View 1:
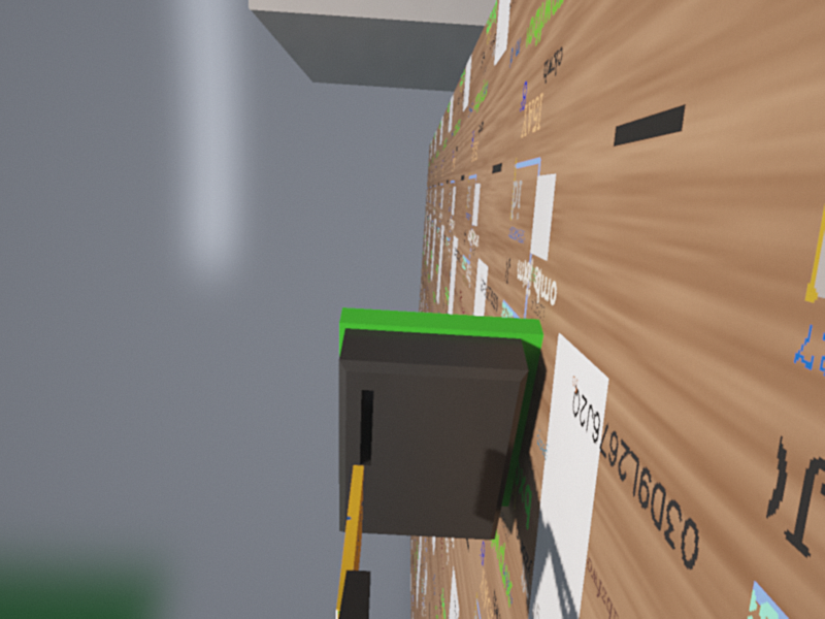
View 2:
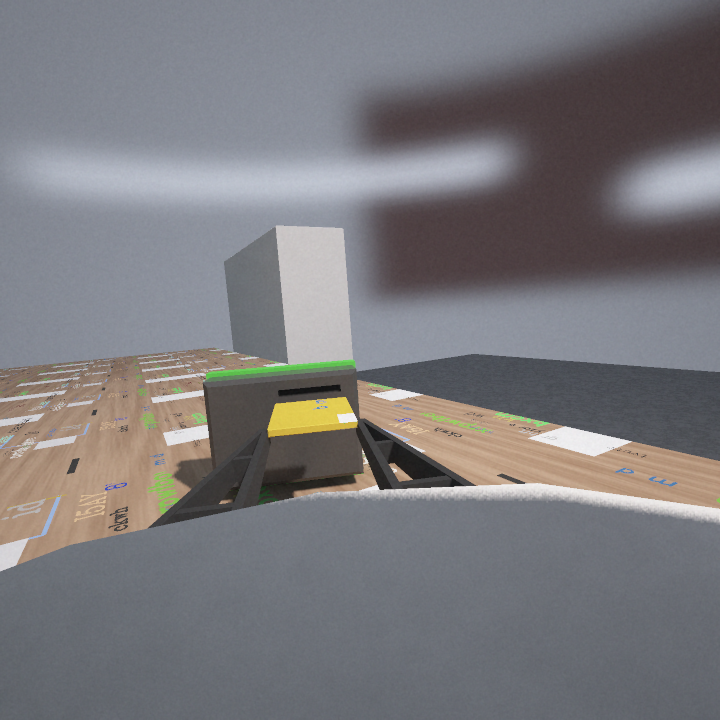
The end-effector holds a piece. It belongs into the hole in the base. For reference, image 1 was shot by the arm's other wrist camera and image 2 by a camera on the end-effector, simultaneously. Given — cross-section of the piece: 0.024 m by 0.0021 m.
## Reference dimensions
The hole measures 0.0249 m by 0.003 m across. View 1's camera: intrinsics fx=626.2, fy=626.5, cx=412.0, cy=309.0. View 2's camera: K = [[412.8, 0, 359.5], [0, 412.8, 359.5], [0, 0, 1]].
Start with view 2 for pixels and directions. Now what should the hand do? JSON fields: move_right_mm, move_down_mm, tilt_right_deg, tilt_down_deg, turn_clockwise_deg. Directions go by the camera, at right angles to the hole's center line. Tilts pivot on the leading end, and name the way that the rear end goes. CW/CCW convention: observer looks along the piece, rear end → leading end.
{"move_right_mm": 0.1, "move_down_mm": 0.0, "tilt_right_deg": 1, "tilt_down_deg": 0, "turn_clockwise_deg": 0}

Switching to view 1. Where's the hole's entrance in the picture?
(366, 429)

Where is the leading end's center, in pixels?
(357, 504)

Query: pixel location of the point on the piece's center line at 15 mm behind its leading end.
(351, 565)

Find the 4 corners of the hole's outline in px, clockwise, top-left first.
(361, 389), (373, 390), (371, 465), (359, 465)

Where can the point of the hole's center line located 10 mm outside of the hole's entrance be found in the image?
(363, 458)

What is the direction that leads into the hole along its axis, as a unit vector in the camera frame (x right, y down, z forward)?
[0.02, -0.52, 0.85]

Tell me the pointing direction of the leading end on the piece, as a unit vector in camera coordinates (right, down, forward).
[0.01, -0.53, 0.85]

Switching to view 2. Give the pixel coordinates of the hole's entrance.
(309, 391)

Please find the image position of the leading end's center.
(311, 403)

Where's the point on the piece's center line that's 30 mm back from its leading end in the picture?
(313, 426)

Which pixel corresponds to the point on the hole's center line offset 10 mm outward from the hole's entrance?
(310, 395)

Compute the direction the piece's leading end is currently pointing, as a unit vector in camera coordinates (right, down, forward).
[-0.14, -0.11, 0.98]

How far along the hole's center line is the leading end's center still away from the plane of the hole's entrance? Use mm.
23.5 mm

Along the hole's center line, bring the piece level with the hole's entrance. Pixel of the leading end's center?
(309, 390)

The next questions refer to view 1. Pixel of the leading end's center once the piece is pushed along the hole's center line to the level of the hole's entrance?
(366, 429)
